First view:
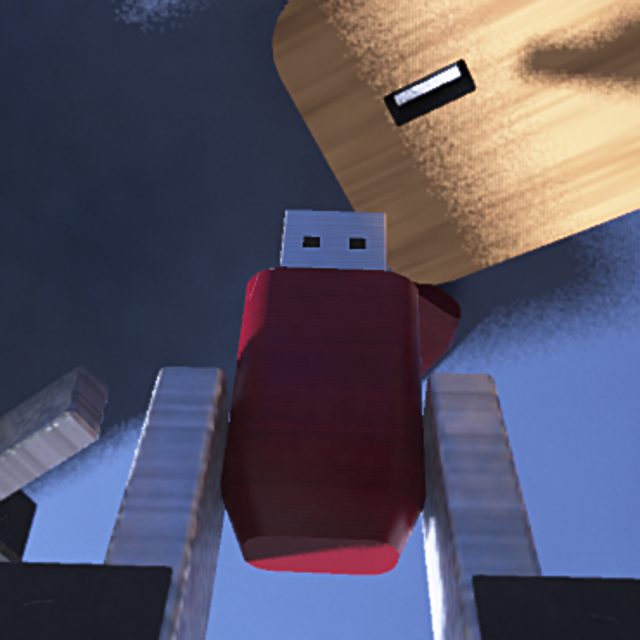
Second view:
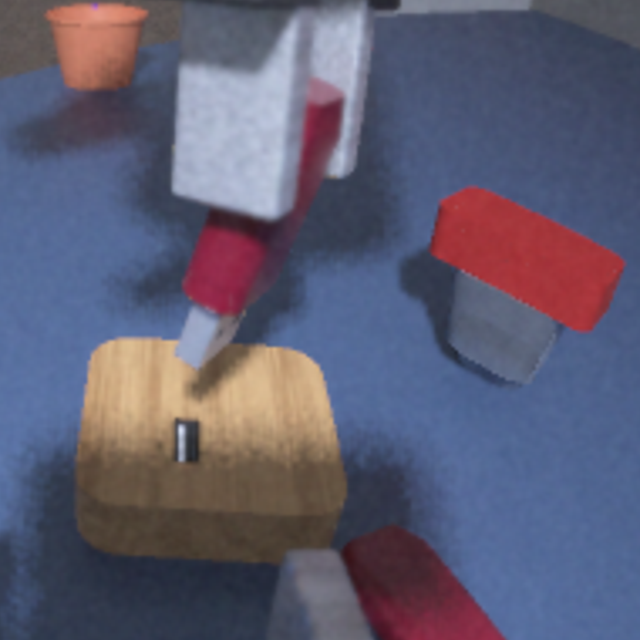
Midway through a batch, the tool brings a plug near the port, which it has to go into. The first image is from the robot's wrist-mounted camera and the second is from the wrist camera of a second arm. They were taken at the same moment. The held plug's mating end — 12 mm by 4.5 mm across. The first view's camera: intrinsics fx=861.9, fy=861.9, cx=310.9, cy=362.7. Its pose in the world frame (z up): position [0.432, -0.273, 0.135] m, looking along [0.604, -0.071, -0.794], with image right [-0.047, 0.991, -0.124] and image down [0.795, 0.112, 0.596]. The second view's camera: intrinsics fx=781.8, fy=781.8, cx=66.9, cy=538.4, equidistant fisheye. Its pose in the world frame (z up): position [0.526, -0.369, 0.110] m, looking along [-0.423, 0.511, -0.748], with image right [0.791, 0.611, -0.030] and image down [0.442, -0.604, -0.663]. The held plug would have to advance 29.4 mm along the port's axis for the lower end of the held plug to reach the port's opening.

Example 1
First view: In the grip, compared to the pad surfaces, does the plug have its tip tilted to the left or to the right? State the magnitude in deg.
1° right

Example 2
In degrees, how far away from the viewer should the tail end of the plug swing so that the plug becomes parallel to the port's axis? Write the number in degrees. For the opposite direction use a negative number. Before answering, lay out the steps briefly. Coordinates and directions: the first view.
If it were straight, the plug would be seen about 28° from end-on
It's seen about 41° from end-on
Its tail end leans 41 - 28 = 13° away from the viewer, so its tip points toward the viewer
So: -13

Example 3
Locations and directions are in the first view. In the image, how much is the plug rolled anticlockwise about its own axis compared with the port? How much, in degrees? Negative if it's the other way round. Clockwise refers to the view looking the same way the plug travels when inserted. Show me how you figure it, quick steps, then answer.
Across its tip, its midline runs from (286, 222) to (385, 226)
Matched to the port, that would run from (293, 241) to (380, 206)
So it's rolled about 30° clockwise
So: -30

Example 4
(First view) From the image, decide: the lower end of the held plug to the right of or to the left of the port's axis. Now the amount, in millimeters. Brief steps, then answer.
Tip at (335, 224), port at (429, 93)
Gap along the axis ≈ 29.4 mm
Pushed straight in, it lands at (356, 131)
Its miss has a component of 67.6 px to the left
Scale that way ≈ 6.91 px/mm
Offset = 67.6 / 6.91 = 9.8 mm
So: 9.8 mm left

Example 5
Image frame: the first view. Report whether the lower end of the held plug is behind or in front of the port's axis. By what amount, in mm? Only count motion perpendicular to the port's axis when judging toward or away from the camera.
6.8 mm behind

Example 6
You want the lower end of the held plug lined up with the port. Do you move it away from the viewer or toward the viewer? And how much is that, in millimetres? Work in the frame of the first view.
6.8 mm toward

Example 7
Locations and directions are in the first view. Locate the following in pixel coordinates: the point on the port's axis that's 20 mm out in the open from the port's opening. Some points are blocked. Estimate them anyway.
(426, 149)

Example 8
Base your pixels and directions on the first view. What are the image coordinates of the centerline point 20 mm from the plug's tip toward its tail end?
(329, 350)

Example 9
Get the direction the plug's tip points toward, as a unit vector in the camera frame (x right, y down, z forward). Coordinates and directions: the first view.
[0.05, -0.77, 0.64]

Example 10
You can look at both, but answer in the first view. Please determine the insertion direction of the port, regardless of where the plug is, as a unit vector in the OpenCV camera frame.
[0.12, -0.60, 0.79]

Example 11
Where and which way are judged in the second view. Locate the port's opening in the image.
(187, 440)

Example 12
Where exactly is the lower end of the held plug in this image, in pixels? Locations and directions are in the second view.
(203, 347)

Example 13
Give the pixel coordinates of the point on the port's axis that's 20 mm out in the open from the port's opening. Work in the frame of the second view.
(195, 353)

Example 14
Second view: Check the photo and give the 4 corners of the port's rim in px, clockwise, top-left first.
(173, 418), (199, 419), (200, 463), (173, 461)

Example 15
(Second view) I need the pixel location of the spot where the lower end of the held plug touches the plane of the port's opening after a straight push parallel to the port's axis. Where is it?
(189, 484)
